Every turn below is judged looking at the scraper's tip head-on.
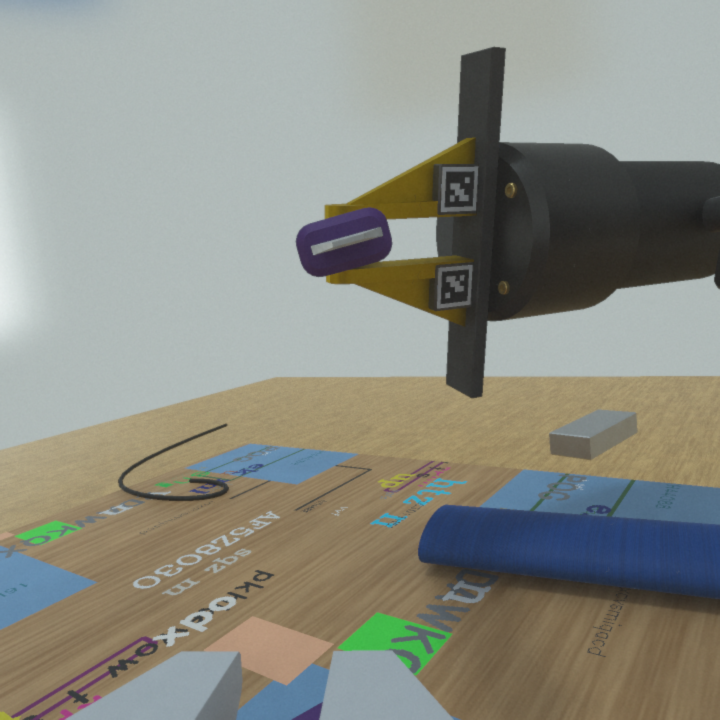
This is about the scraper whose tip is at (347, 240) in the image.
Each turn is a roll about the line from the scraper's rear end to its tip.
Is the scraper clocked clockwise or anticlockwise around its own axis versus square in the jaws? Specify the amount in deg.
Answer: 14.8° anticlockwise

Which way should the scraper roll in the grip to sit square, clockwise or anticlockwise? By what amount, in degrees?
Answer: 14.8° clockwise
